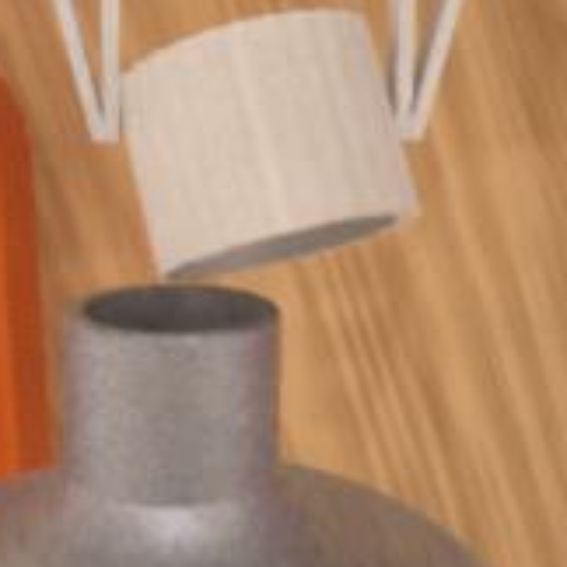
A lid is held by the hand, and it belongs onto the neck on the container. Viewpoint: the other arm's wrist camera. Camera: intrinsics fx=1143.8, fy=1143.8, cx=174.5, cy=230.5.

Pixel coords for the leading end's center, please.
[289, 247]
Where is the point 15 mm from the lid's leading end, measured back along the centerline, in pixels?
[254, 113]
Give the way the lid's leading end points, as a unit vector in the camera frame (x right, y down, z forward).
[0.24, 0.96, -0.15]
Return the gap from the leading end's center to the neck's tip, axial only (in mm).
6
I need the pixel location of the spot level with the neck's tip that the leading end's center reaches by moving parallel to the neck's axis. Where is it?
[288, 300]
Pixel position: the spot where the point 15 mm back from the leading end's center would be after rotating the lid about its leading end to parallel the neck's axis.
[291, 104]
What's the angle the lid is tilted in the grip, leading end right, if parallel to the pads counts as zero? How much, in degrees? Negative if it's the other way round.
13
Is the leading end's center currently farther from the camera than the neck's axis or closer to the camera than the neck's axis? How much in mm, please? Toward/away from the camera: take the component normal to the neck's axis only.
3 mm farther
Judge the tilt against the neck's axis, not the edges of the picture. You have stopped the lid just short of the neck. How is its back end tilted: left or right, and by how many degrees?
Left, 14°
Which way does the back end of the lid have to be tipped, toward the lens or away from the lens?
Toward the lens
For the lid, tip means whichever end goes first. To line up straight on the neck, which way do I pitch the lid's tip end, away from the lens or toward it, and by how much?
Away from the lens, 19°
